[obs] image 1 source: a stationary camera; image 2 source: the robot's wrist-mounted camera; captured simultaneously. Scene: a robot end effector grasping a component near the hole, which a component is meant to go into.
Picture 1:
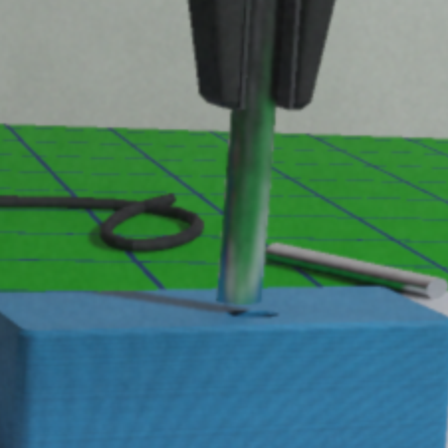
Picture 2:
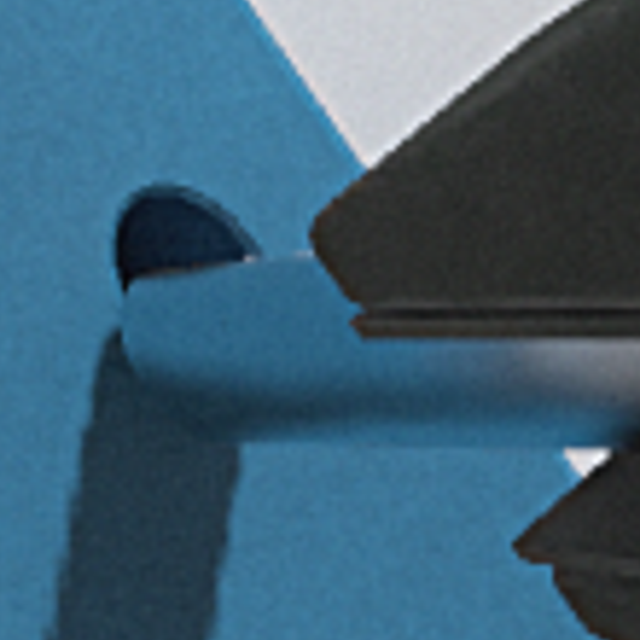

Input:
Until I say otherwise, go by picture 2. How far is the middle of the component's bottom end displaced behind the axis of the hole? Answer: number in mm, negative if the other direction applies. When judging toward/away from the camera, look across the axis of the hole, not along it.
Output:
-1
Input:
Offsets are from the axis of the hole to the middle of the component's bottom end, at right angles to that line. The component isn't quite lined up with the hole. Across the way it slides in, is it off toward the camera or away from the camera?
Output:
toward
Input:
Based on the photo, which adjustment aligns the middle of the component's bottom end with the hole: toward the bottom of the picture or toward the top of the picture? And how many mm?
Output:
4 mm up
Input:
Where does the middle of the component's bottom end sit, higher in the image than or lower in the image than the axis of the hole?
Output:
Lower
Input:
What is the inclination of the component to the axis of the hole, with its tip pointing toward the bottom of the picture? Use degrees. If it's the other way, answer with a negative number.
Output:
1
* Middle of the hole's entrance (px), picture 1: [252, 314]
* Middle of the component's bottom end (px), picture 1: [238, 301]
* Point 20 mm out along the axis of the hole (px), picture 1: [258, 226]
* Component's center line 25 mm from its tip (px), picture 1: [247, 192]
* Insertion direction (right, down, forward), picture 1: [-0.06, 0.98, 0.20]
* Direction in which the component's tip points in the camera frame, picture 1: [-0.08, 0.97, 0.21]
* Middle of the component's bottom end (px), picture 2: [194, 357]
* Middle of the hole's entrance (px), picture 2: [197, 288]
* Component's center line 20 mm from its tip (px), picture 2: [336, 351]
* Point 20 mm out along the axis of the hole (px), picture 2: [336, 282]
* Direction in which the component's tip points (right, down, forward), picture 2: [-0.42, 0.00, 0.91]
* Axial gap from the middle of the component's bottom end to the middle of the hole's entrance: 2 mm
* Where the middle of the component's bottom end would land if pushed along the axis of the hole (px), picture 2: [179, 357]
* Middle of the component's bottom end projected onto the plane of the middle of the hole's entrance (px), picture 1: [238, 311]
